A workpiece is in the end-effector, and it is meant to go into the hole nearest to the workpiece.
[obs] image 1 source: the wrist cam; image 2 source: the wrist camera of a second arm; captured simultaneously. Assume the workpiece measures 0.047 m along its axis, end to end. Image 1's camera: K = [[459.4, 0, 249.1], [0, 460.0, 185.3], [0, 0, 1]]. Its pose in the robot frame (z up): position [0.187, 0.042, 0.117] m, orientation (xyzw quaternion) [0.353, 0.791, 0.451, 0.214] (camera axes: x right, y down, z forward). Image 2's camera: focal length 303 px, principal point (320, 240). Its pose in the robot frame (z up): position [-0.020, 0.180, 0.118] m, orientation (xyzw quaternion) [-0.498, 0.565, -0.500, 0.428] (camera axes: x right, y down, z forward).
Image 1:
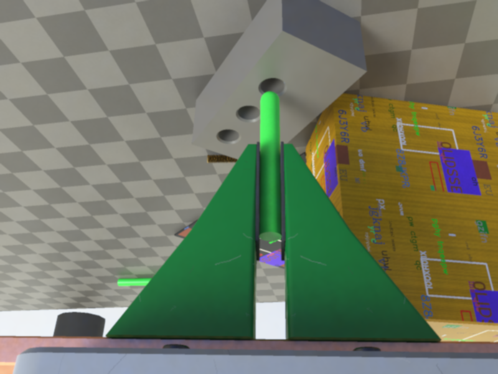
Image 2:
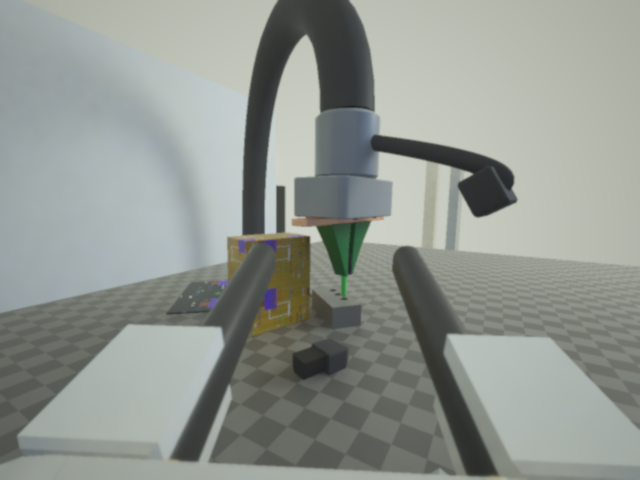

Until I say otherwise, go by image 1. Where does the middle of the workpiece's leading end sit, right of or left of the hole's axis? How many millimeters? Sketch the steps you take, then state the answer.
Tip at (270, 93), hole at (272, 88)
Gap along the axis ≈ 1.8 mm
Pushed straight in, it lands at (270, 89)
Its miss has a component of 2.6 px left
Scale that way ≈ 3.27 px/mm
Offset = 2.6 / 3.27 = 0.8 mm
Answer: left, 0.8 mm
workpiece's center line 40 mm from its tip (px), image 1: (270, 211)
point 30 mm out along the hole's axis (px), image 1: (273, 171)
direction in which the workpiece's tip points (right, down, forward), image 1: [0.02, -0.86, 0.50]
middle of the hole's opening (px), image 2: (343, 298)
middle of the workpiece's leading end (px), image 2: (343, 296)
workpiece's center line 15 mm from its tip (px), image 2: (343, 281)
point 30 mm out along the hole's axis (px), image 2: (344, 269)
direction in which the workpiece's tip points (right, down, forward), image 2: [-0.01, 0.99, 0.13]
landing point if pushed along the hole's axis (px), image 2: (343, 298)
